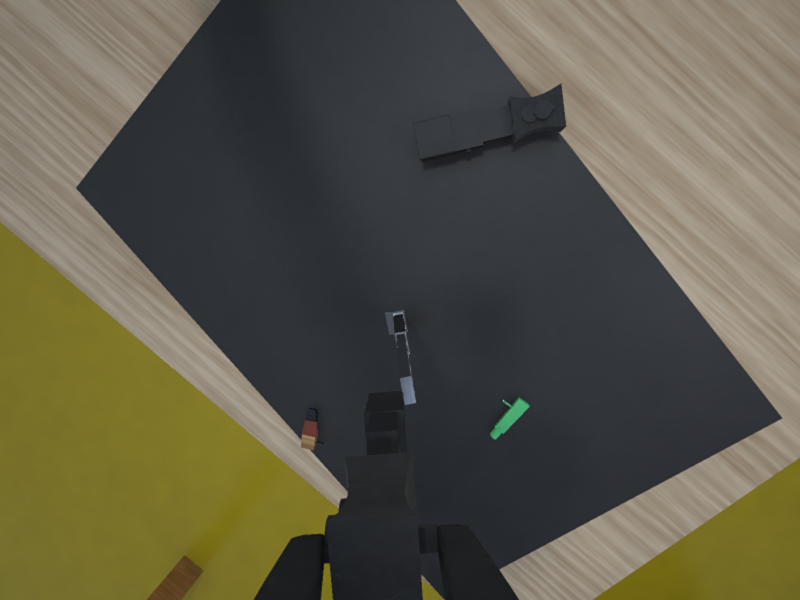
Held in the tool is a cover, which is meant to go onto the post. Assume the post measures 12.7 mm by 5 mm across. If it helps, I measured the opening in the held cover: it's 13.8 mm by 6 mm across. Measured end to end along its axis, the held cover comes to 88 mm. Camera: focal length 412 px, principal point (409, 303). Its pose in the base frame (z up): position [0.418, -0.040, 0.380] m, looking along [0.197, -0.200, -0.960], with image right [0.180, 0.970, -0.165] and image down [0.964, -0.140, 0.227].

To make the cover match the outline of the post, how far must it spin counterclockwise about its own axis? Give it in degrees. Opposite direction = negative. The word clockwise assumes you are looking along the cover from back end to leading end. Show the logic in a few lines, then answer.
Across its leading end, its midline runs from (370, 418) to (404, 416)
Matched to the post, that would run from (370, 420) to (404, 414)
So it's rolled about 7° clockwise
Final answer: +7

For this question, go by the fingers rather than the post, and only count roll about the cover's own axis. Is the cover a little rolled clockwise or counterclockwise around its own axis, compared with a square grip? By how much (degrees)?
3° counterclockwise

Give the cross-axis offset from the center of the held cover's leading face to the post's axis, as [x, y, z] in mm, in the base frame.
[-6.8, 10.2, -2.3]

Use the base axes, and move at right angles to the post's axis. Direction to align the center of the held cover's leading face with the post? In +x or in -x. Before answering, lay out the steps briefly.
Move right ≈ 9.4 mm, along [0.13, 0.97, -0.22]
Move away from the camera ≈ -8.1 mm, along [0.99, -0.13, 0.03]
x: 9.4 × 0.13 + -8.1 × 0.99 = -6.8 mm
Final answer: -x

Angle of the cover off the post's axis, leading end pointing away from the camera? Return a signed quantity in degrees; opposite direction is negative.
+6

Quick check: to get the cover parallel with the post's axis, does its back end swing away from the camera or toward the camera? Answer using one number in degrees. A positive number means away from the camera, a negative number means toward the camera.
+6

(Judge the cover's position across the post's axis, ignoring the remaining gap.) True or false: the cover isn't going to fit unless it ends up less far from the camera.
True

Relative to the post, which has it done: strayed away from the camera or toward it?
away

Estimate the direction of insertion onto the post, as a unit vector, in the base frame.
[0.00, -0.22, -0.98]

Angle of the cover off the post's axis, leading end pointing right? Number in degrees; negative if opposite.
+1

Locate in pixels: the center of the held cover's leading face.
(387, 417)

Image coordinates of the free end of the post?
(408, 390)

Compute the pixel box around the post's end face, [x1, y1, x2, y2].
[399, 376, 416, 404]

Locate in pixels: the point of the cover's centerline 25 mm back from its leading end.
(385, 442)

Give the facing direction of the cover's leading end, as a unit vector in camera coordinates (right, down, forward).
[-0.02, -0.10, 1.00]

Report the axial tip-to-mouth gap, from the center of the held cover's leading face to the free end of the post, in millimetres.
7.9

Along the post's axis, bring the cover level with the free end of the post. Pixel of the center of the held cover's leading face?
(387, 409)

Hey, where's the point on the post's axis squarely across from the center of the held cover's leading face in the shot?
(408, 398)

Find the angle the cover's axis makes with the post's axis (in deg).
6

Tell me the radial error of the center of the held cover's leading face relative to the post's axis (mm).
12.4
